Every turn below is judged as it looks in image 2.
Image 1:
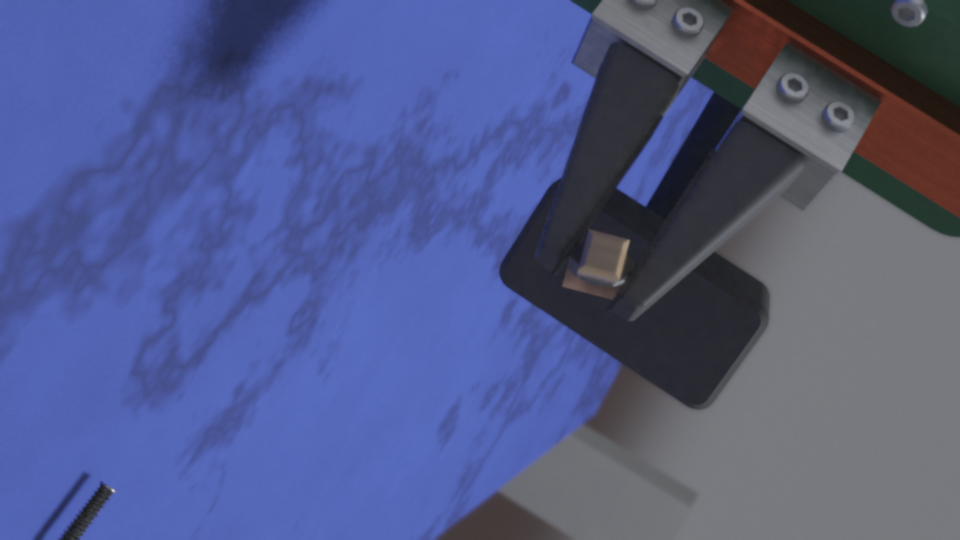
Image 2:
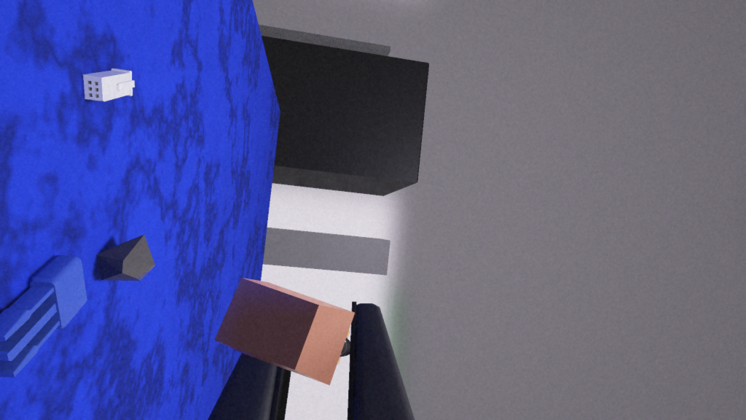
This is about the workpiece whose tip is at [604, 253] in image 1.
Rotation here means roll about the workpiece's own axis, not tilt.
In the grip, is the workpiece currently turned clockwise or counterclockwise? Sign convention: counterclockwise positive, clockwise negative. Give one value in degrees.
-18.8
